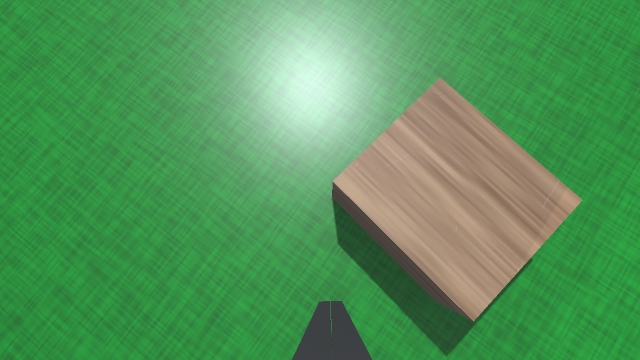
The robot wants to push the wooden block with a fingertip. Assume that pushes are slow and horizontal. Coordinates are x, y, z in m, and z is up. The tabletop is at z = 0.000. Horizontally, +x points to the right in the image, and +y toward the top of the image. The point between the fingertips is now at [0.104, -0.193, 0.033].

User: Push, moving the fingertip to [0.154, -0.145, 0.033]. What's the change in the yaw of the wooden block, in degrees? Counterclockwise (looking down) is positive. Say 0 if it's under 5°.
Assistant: 0
